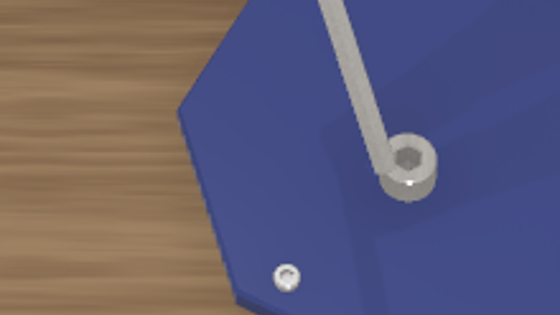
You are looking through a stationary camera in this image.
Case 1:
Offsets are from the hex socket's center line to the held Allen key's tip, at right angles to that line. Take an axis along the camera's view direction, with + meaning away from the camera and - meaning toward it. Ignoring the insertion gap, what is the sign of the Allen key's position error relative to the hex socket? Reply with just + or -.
-
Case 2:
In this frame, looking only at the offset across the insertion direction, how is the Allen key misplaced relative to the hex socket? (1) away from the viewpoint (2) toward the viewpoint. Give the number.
2
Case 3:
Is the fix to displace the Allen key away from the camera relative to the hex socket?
Yes
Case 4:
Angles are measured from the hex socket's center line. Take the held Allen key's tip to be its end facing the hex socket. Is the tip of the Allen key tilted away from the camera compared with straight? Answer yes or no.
no
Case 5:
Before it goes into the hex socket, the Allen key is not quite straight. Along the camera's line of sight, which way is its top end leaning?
Away from the camera
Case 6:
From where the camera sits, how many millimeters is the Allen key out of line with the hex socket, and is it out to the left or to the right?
3.7 mm, to the left
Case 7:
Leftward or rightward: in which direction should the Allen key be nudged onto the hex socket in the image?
Rightward
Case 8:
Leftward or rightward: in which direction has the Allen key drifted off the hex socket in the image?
Leftward
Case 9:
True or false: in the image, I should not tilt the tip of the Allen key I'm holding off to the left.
False
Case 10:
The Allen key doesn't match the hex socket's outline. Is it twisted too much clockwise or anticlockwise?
anticlockwise
